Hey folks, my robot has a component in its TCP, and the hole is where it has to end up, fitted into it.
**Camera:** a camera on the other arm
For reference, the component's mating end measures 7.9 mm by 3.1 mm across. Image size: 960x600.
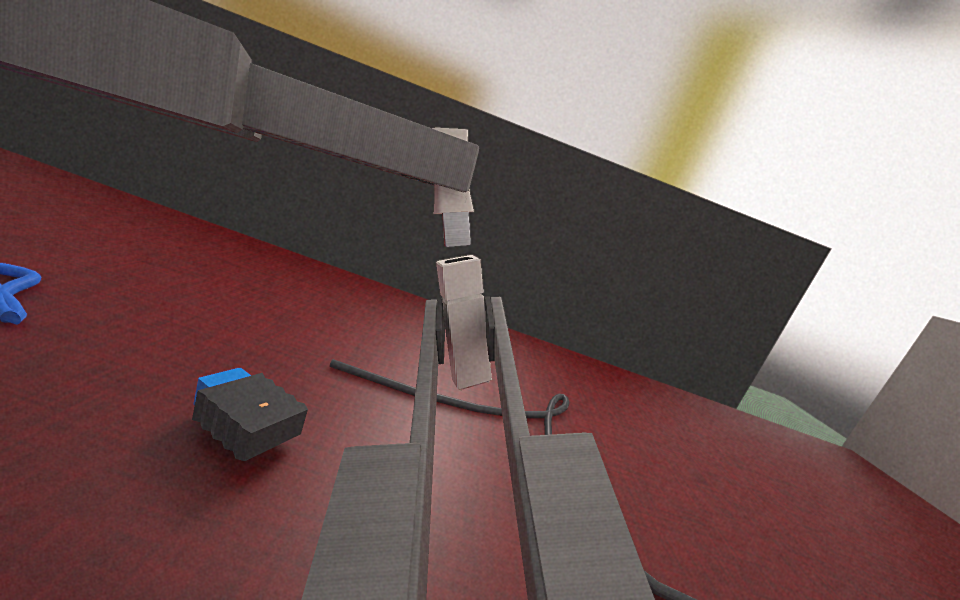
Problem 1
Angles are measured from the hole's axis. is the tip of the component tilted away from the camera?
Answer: no
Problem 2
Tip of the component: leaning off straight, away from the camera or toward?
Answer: Toward
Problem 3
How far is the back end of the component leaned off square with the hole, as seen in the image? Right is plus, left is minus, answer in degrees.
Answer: 2°
